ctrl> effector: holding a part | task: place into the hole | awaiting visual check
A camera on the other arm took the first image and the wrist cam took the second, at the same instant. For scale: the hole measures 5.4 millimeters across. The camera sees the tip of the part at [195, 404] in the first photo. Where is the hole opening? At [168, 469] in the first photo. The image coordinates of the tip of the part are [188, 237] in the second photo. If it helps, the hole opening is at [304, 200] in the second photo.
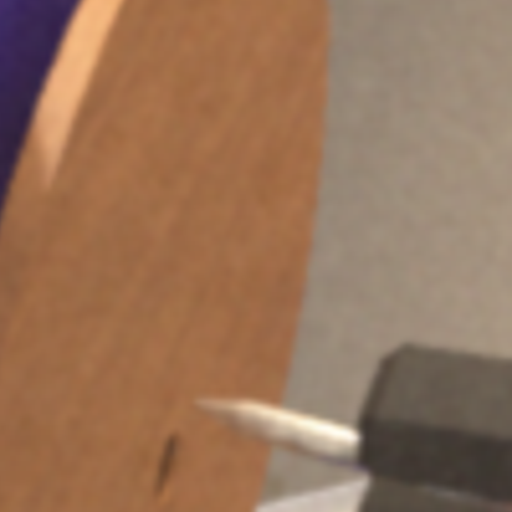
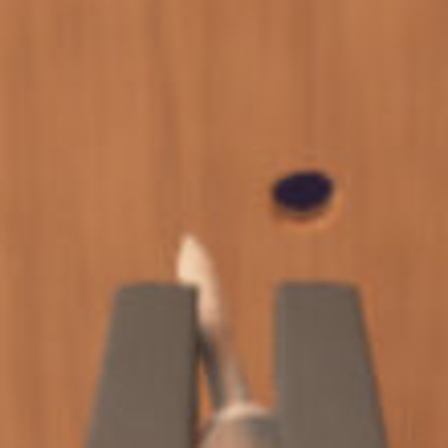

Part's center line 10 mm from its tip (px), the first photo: [322, 441]
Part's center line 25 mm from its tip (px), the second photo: [239, 430]
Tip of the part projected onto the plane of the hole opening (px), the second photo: [188, 217]
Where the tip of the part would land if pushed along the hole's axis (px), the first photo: [160, 397]

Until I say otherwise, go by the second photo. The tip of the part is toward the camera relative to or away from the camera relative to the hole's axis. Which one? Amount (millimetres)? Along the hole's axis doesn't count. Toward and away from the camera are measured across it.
Away, 1 mm

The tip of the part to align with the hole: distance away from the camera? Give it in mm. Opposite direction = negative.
-1

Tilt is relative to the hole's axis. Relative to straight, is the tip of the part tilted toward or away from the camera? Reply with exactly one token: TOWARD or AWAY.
AWAY

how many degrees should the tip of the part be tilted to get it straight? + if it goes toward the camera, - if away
+2°

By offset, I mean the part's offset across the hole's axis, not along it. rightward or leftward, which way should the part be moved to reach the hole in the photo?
rightward

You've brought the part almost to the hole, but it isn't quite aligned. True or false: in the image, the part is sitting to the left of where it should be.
True

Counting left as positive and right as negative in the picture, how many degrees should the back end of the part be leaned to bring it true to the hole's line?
8°

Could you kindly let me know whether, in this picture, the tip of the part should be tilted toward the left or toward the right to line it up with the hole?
The tip should be tilted toward the right.

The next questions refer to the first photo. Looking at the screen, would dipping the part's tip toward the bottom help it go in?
Yes

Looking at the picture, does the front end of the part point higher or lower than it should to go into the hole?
higher

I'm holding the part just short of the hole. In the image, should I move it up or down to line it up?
down

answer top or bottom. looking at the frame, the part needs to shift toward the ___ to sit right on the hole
bottom
